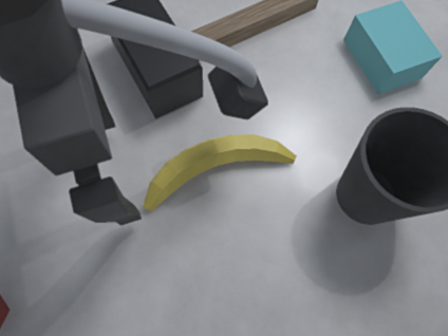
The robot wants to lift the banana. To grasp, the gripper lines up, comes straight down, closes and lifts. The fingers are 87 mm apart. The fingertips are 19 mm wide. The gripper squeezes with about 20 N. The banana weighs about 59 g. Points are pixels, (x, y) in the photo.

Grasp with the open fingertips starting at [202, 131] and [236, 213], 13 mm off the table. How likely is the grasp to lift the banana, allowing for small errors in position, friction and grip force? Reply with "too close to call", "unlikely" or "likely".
too close to call
